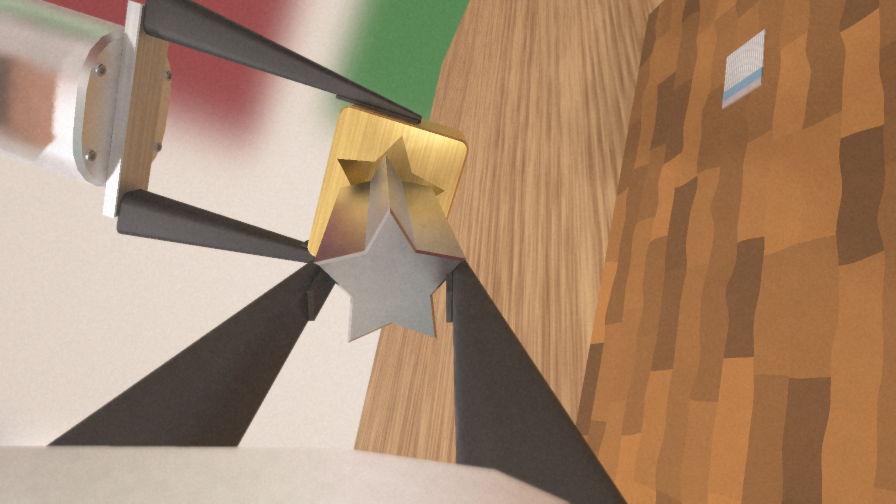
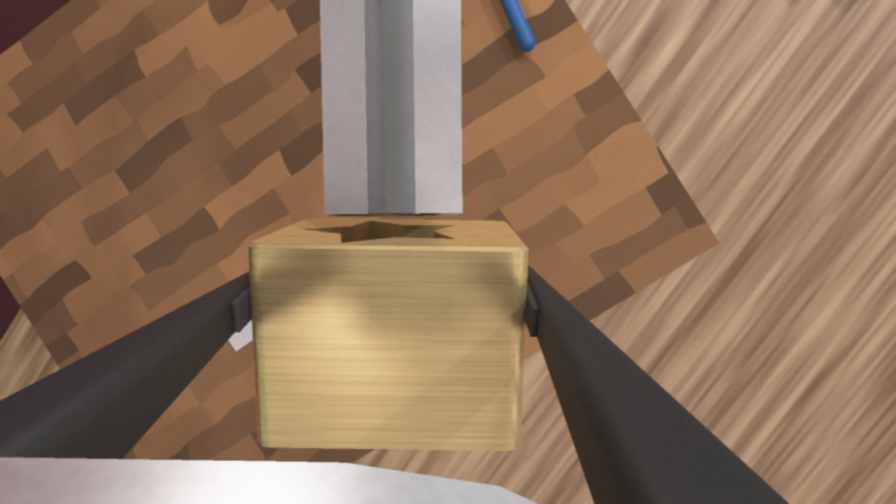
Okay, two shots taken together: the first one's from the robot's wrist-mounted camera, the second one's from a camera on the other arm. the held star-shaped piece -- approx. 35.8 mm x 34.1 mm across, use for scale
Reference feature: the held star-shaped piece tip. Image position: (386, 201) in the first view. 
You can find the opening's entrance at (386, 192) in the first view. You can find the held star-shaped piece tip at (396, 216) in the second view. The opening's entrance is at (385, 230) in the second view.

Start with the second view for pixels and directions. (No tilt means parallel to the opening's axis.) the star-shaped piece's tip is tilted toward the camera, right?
yes
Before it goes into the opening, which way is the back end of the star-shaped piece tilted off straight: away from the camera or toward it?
The back end is tilted 7° away from the camera.
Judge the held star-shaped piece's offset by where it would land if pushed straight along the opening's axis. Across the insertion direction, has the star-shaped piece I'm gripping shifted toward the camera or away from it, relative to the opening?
It has shifted away from the camera.
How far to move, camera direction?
0.7 mm toward the camera.
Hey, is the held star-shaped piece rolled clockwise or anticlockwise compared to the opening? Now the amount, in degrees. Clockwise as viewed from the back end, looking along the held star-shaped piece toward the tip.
anticlockwise, 16 deg
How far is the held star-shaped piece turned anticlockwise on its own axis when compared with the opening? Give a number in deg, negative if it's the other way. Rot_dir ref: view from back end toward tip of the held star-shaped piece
16
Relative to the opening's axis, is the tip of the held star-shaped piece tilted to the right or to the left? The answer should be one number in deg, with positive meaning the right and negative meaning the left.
1
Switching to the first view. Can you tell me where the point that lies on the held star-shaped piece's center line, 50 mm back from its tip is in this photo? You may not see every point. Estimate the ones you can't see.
(388, 235)
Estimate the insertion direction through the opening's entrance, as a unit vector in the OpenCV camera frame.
[0.00, -0.29, 0.96]
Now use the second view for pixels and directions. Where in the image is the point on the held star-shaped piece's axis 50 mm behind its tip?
(393, 26)
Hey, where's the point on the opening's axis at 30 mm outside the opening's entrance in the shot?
(384, 115)
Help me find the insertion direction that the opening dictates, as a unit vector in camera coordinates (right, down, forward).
[-0.01, 0.98, 0.17]
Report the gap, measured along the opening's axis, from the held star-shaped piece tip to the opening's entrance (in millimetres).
3.7 mm
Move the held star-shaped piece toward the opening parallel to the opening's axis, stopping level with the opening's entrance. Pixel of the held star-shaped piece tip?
(396, 230)
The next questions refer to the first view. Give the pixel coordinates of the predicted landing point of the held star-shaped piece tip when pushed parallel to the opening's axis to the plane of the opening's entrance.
(387, 199)
